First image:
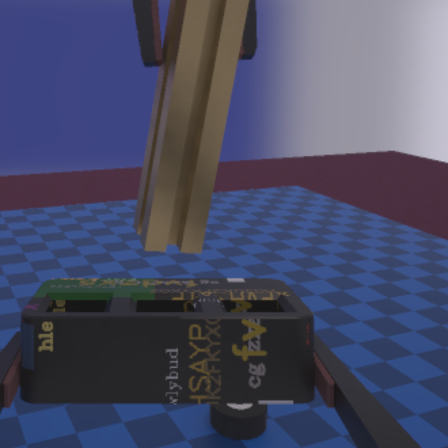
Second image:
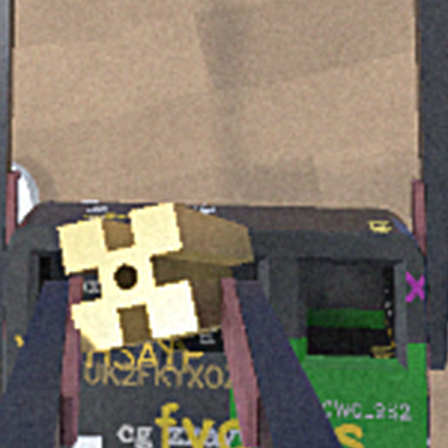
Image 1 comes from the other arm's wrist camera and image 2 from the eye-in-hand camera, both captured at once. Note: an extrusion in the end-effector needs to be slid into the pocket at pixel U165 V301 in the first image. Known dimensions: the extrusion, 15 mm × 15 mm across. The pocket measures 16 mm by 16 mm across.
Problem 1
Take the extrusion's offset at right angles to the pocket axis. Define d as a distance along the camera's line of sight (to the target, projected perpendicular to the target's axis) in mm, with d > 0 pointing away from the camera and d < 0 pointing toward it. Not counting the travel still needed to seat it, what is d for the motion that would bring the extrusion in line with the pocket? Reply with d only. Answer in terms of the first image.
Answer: 9.7
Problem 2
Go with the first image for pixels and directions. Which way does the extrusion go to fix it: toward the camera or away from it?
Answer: Away from the camera, 9.7 mm.
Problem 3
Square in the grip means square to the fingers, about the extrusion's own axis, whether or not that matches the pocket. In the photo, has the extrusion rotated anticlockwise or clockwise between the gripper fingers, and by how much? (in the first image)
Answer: It has rotated 11.1° anticlockwise between the fingers.
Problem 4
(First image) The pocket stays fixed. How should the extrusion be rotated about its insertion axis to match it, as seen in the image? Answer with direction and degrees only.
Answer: clockwise 13.6 degrees
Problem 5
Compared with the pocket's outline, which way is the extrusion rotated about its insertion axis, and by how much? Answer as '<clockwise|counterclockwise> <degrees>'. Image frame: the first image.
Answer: counterclockwise 13.6
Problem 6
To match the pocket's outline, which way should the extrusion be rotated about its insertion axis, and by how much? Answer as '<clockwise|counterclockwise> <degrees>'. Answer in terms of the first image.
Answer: clockwise 13.6
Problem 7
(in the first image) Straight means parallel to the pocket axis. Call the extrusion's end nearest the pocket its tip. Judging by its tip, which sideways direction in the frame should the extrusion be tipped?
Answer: Right
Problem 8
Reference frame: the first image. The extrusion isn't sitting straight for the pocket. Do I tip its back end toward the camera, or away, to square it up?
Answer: Away
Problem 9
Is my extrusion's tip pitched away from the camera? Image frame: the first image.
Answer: Yes.
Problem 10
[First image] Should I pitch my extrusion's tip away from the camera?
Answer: No.
